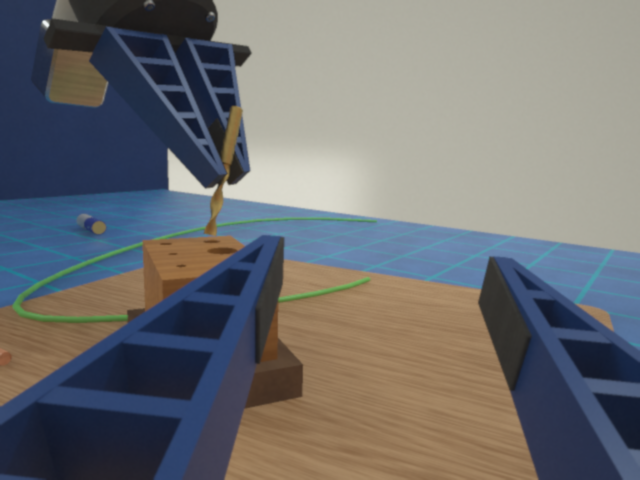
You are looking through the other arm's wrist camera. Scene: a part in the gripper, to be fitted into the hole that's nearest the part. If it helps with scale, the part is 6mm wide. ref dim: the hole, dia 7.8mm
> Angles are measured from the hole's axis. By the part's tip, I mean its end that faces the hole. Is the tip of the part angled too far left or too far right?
Too far left
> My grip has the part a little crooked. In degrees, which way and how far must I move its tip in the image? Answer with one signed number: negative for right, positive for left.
-12.4°
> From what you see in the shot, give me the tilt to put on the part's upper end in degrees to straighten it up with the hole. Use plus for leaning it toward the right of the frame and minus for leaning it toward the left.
-12.4°
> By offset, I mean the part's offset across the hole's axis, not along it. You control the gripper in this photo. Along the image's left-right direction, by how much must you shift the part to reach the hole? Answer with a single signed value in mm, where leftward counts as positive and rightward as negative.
-0.9 mm
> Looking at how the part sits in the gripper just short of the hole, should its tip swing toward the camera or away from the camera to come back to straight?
Its tip should swing 10.6° away from the camera.
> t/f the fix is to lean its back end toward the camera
true
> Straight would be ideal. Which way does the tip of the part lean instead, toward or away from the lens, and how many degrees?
Toward the lens, 10.6°
